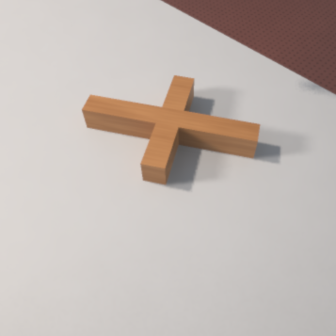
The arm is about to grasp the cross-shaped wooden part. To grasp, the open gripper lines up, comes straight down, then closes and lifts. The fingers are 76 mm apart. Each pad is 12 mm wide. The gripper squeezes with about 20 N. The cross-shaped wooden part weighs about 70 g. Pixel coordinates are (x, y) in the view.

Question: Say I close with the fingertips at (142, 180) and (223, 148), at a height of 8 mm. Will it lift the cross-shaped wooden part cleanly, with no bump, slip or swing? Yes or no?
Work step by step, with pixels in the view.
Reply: Way in: a finger hits the cross-shaped wooden part at (235, 137).
Answer: No
